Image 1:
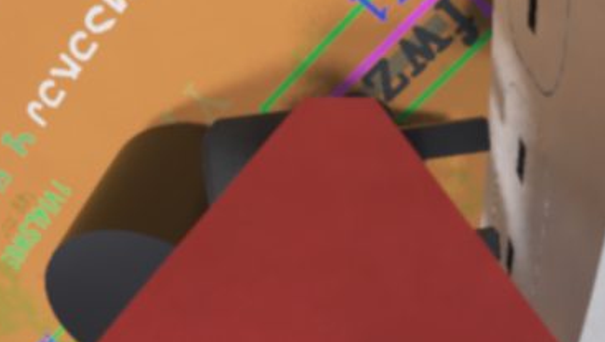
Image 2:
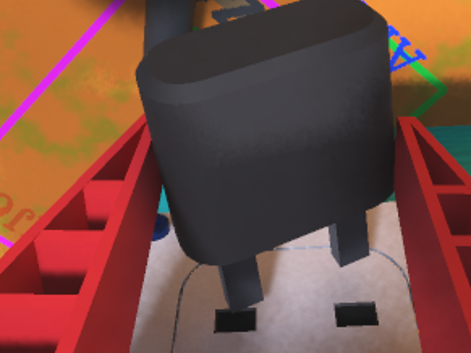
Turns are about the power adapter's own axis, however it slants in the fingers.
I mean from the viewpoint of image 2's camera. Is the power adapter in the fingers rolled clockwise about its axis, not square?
No
